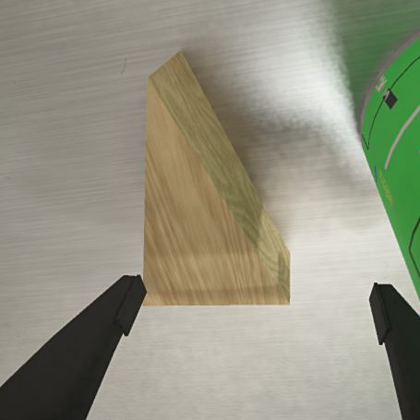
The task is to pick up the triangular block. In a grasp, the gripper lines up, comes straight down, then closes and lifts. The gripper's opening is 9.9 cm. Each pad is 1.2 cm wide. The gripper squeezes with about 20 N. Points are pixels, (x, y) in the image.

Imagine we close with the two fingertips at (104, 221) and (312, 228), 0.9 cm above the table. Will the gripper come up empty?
No.
